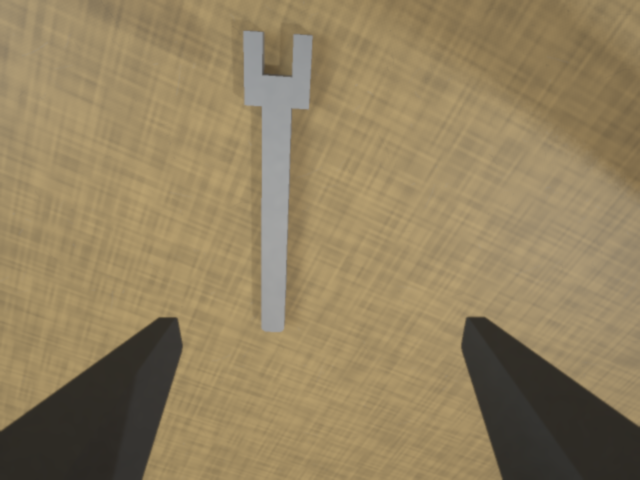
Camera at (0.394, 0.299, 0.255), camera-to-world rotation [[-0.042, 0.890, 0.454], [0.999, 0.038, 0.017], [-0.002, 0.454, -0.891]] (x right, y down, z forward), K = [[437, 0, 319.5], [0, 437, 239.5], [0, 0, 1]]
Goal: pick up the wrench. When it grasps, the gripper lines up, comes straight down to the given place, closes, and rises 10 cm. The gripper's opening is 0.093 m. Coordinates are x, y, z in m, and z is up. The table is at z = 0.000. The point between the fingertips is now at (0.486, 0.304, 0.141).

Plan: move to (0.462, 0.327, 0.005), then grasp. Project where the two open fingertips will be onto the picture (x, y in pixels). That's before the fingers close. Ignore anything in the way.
(284, 152) and (444, 151)

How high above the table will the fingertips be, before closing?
0.005 m

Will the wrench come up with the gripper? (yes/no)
no

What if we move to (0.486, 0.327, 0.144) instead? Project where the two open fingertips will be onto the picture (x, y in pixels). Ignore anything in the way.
(251, 340) and (538, 340)

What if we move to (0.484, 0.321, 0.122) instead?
(243, 296) and (497, 295)

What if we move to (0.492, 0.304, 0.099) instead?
(210, 281) and (431, 280)
